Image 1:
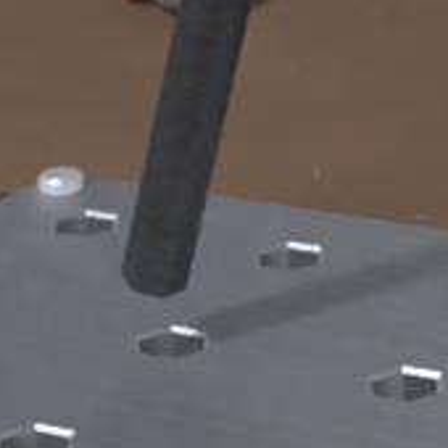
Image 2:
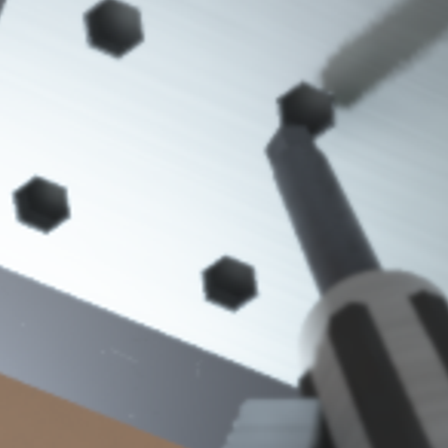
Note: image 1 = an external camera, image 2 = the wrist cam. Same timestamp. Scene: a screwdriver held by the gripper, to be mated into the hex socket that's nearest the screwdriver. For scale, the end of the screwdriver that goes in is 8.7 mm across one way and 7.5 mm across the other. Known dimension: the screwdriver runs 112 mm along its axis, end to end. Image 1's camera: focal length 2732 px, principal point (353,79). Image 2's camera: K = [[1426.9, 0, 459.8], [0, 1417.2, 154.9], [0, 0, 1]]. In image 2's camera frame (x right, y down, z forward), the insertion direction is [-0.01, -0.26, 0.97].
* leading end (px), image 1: (152,284)
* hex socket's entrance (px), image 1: (171,342)
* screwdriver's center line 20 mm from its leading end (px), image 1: (183,145)
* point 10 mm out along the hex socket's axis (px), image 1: (168,270)
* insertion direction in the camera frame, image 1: [0.03, 0.95, 0.30]
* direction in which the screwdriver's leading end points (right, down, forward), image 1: [-0.22, 0.89, 0.40]
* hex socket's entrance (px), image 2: (306,111)
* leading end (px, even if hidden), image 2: (291,147)
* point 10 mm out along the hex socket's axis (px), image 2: (300,126)
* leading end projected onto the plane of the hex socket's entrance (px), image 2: (297,133)
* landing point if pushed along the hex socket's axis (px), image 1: (156,353)
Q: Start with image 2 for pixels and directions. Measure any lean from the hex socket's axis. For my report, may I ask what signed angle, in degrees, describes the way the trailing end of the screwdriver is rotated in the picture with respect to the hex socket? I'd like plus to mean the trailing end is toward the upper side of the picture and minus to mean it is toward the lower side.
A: -6°
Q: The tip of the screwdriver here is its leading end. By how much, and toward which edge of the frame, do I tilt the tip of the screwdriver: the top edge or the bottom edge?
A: 6° toward the bottom edge
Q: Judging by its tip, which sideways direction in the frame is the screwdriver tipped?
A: Left
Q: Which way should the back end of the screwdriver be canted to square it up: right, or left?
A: It should be canted left.
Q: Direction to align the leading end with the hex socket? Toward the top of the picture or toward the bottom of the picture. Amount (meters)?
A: 0.0036 m up
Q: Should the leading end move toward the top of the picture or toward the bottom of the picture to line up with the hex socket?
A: up
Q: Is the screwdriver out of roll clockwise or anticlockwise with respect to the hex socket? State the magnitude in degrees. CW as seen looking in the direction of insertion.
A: 21° anticlockwise
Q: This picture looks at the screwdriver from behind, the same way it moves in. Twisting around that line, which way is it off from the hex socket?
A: Counterclockwise.
